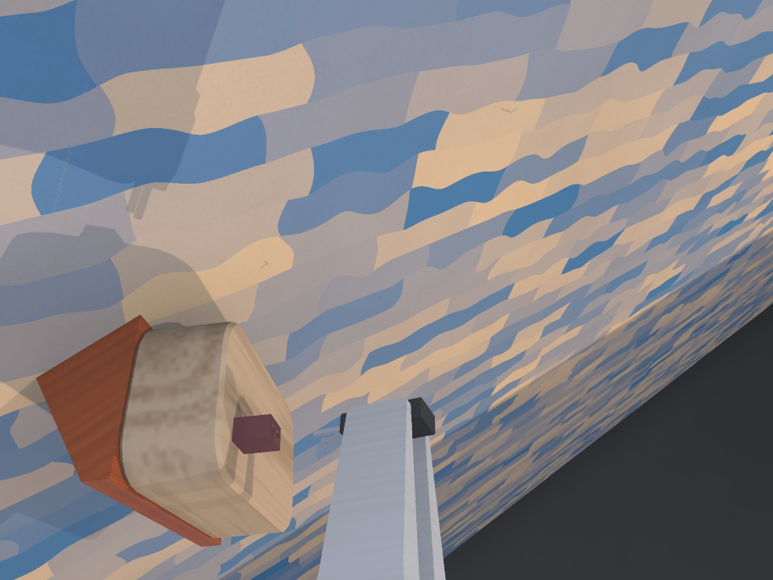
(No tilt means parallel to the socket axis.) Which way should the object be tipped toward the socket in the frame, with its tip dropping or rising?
rising
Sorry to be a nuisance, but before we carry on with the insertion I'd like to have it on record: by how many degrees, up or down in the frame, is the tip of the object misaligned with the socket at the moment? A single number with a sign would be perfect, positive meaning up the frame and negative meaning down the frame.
-5.2°
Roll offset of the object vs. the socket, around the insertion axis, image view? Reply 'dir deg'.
cw 9.0
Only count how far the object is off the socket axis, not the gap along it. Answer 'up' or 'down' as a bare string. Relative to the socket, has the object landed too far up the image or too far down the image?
down
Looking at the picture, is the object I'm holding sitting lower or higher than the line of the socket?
lower
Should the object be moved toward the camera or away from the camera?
toward the camera
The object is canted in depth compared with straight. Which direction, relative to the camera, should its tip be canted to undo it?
Toward the camera
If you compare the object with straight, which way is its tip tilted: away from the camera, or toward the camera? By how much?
Away from the camera, 16.8 degrees
